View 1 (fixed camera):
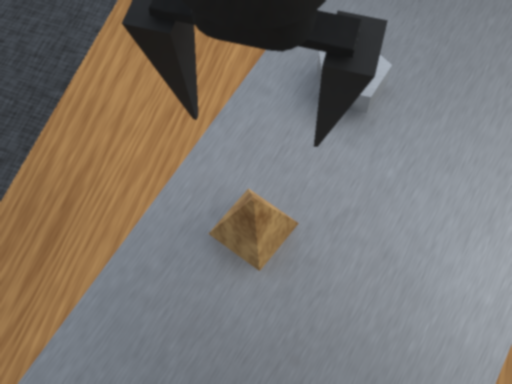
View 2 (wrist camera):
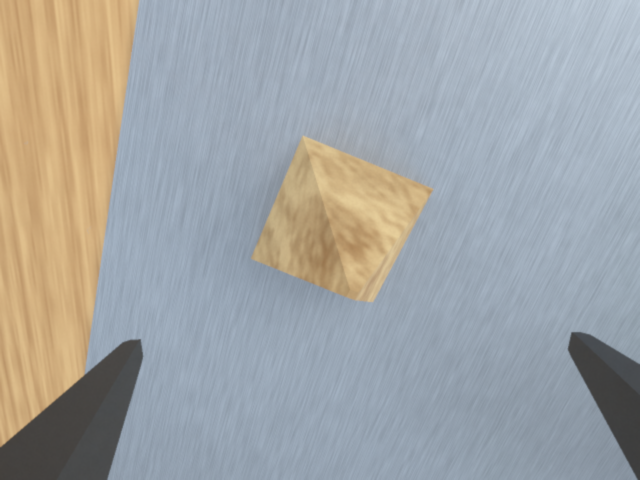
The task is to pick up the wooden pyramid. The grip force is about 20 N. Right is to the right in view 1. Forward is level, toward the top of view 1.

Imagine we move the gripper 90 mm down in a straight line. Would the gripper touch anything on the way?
No.
